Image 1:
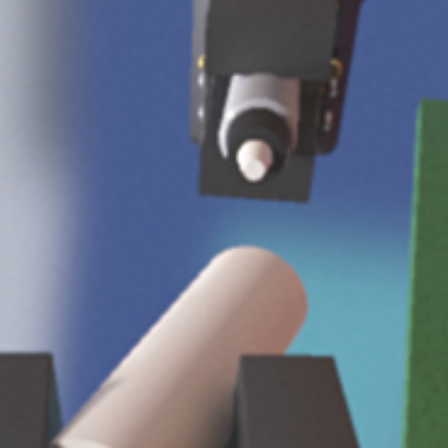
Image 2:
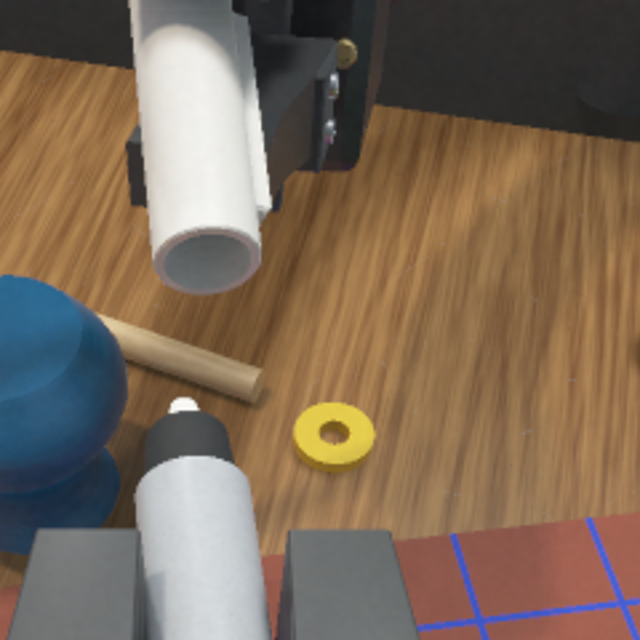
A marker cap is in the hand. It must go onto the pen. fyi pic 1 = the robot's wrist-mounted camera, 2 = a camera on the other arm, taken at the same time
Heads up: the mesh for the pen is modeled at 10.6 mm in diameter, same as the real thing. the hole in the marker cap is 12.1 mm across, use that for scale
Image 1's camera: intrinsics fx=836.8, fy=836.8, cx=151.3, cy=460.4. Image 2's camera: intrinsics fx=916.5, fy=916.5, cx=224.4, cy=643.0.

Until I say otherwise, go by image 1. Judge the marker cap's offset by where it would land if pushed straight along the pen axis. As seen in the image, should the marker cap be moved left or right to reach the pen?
Left

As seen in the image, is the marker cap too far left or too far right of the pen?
Too far right

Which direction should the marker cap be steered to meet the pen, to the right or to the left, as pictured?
It should be steered to the left.

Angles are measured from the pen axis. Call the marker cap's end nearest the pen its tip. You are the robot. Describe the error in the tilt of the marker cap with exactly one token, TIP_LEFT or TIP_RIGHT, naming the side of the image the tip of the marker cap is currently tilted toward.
TIP_RIGHT

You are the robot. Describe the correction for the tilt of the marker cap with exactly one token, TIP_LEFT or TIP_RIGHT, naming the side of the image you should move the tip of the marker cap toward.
TIP_LEFT

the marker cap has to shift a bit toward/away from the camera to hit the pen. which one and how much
toward, 5.5 mm

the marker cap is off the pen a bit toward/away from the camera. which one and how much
away, 5.5 mm
